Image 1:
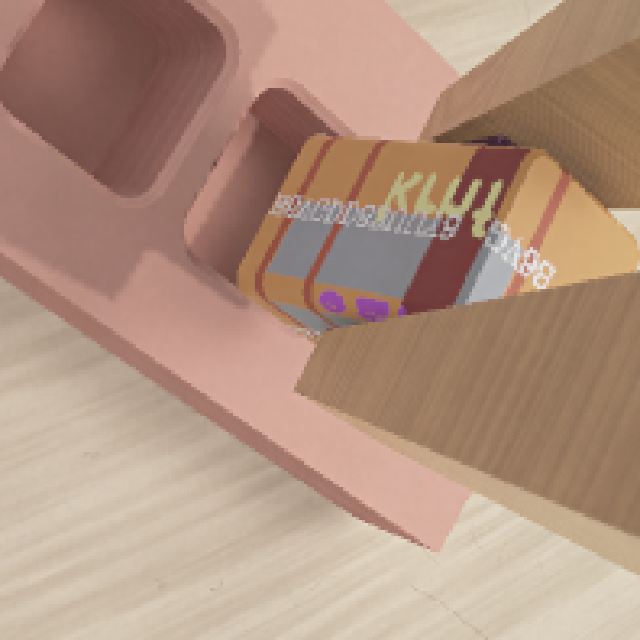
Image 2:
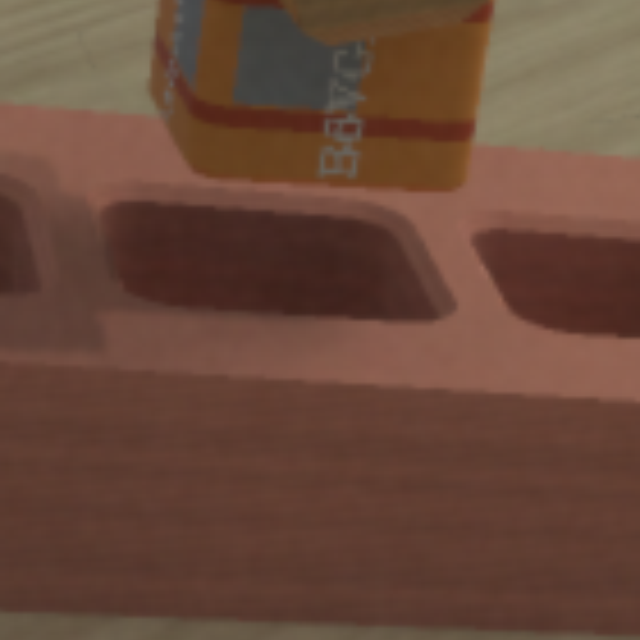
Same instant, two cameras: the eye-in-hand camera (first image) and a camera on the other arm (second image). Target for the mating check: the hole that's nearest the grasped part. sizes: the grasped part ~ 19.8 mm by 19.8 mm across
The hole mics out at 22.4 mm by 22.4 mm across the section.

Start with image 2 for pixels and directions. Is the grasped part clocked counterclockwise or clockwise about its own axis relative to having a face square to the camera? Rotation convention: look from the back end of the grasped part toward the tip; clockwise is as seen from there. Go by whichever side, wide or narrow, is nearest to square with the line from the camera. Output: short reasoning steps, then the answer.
Across its tip, its midline runs from (173, 134) to (430, 150)
Square to the camera, that would run from (172, 124) to (434, 160)
So it's rolled about 14° counterclockwise
Answer: Counterclockwise
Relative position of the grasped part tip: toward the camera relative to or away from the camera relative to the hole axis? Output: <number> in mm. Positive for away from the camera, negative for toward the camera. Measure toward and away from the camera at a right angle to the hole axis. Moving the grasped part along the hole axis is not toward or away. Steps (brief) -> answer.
Image 2: tip at (303, 142), hole at (268, 249)
Image 1: tip at (329, 249), hole at (292, 208)
Let g be the gap along the axis, d the offset away from image 2's camera, and s the offset to the right in image 2
s ≈ 1.3 mm
In image 2 it looks 7.8 mm out along the axis: 0.94 g + 0.35 d = 7.8
In image 1 it looks 3.8 mm across the axis (down is positive): -0.8 d + 0.61 s = 3.8
Solving: g = 9.7 mm, d = -3.8 mm
Answer: -3.8
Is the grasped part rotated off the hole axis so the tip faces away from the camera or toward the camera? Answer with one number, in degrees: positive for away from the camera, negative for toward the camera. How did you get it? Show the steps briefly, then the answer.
If it were straight, the grasped part would be seen about 72° from end-on
It's seen about 73° from end-on
Its back end leans 73 - 72 = 1° away from the camera, so its tip points toward the camera
Answer: -1
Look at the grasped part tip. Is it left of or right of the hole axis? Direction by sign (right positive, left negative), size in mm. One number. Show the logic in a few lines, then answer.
Tip at (303, 142), hole at (268, 249)
Gap along the axis ≈ 9.7 mm
Pushed straight in, it lands at (284, 270)
Its miss has a component of 18.4 px right
Scale that way ≈ 14.03 px/mm
Offset = 18.4 / 14.03 = 1.3 mm
Answer: 1.3
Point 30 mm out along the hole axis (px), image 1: (466, 238)
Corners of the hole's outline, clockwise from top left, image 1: (275, 74), (395, 181), (307, 338), (178, 239)
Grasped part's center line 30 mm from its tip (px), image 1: (520, 281)
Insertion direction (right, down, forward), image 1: [-0.52, -0.11, 0.85]
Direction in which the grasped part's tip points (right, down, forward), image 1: [-0.52, -0.09, 0.85]
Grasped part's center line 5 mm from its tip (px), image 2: (313, 74)
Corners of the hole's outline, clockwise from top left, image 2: (96, 183), (390, 206), (451, 319), (132, 297)
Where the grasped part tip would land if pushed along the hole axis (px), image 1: (278, 239)
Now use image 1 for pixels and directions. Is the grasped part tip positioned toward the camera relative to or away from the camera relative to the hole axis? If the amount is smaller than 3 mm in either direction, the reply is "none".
none
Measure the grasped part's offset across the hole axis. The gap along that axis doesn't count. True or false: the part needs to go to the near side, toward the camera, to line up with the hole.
False
